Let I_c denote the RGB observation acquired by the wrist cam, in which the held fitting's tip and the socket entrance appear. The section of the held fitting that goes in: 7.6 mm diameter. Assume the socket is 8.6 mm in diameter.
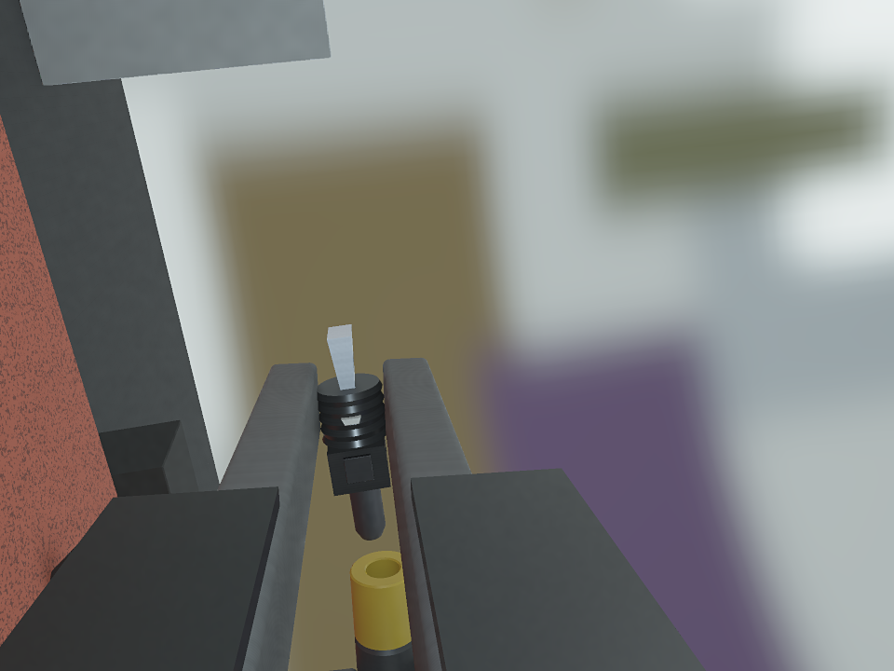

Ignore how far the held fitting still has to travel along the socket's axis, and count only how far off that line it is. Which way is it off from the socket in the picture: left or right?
Left

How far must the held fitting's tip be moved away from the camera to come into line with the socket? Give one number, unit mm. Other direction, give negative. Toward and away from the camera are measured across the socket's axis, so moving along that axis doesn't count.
2

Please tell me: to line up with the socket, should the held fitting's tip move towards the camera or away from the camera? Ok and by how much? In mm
Away, 2 mm

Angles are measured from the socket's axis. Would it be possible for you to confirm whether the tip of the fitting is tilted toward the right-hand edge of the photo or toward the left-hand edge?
It is tilted toward the right-hand edge.

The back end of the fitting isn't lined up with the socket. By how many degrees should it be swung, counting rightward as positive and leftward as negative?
+5°

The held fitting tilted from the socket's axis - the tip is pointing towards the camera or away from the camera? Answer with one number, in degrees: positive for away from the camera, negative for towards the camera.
2

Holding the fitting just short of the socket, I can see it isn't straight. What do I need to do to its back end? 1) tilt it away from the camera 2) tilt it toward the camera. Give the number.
1
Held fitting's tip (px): (371, 534)
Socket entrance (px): (382, 567)
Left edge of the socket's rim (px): (365, 569)
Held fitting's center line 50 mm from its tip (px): (341, 341)
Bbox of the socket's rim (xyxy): [365, 558, 399, 577]
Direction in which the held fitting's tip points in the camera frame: [0.11, 0.95, 0.28]
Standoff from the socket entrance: 11 mm
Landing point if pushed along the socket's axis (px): (374, 572)
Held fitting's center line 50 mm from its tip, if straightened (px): (359, 337)
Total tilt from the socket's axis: 5°
